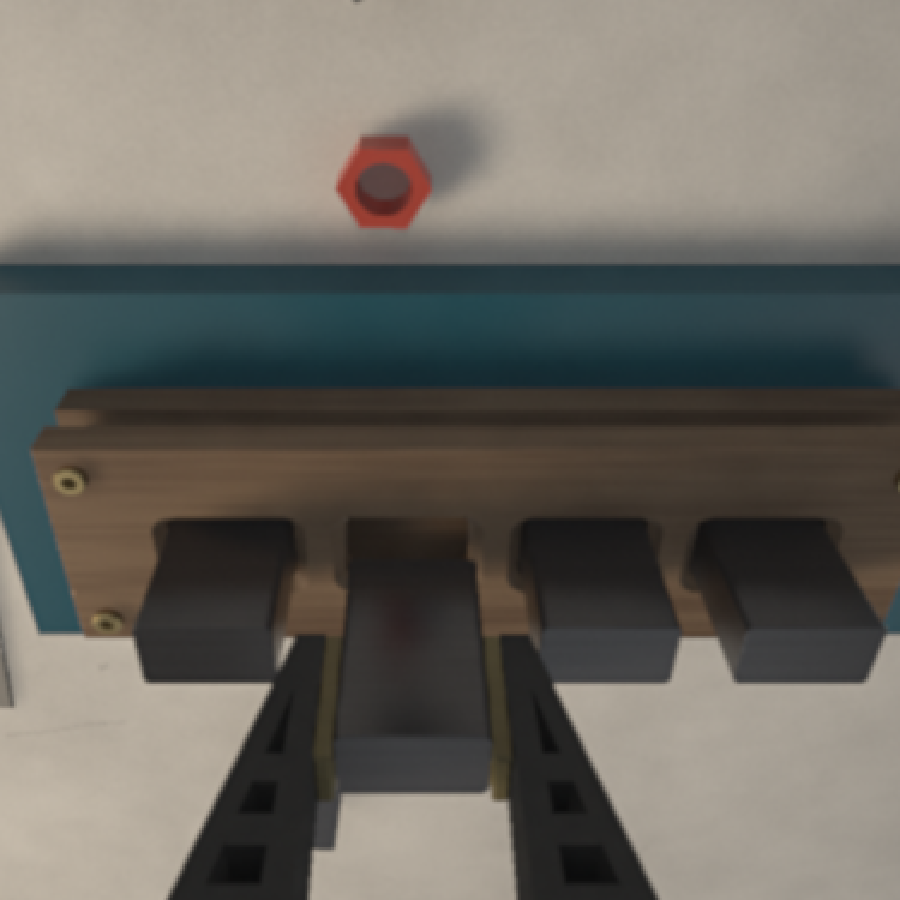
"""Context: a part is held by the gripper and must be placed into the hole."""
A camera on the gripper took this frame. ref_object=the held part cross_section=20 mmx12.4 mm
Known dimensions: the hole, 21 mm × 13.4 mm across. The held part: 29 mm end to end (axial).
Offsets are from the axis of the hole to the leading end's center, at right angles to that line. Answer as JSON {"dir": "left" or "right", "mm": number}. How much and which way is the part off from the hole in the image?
{"dir": "right", "mm": 1}
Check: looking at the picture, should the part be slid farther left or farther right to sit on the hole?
Farther left
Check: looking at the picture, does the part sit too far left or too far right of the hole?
Too far right
